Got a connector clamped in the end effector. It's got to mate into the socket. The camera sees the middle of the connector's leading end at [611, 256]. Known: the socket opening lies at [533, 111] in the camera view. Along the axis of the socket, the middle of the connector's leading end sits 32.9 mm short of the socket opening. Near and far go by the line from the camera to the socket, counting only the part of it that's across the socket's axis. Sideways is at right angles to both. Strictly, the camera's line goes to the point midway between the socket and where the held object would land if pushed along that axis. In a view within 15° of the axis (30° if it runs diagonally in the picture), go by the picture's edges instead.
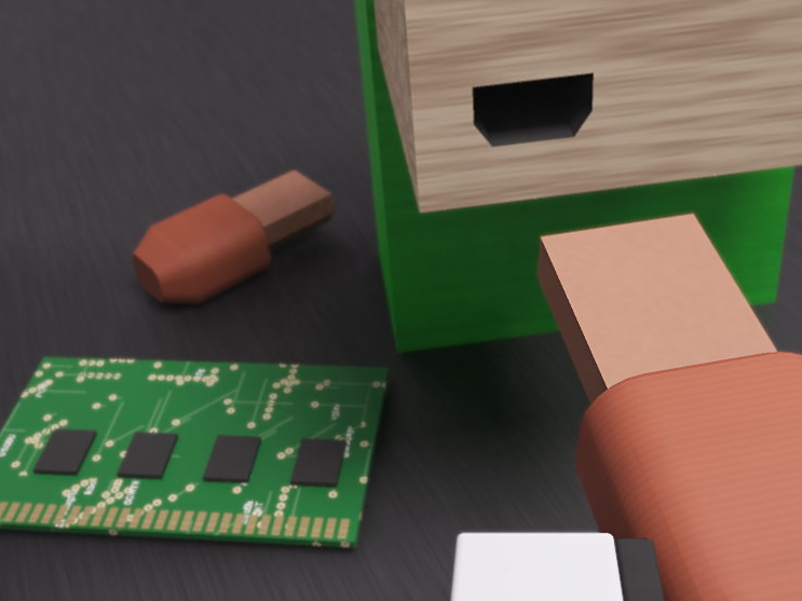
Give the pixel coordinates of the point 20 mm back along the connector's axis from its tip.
[705, 442]
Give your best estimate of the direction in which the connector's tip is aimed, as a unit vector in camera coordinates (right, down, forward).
[-0.20, -0.64, 0.75]
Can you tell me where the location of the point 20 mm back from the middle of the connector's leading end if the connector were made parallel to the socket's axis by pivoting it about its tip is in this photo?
[690, 418]
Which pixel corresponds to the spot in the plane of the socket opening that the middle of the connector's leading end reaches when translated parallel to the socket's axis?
[528, 86]
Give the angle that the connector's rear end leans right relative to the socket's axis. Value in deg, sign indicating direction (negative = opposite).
+1
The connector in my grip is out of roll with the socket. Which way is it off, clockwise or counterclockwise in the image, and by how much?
Clockwise, by 2°.
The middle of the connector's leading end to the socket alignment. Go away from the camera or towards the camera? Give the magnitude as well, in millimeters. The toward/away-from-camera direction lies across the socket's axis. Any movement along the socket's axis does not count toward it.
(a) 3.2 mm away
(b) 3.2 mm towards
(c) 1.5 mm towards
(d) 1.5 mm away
a
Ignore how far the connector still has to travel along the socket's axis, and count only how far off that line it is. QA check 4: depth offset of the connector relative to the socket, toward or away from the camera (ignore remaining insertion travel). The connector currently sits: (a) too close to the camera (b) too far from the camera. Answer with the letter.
a
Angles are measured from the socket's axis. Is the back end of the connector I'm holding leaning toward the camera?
No.
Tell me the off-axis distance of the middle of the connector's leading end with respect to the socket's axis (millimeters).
3.3
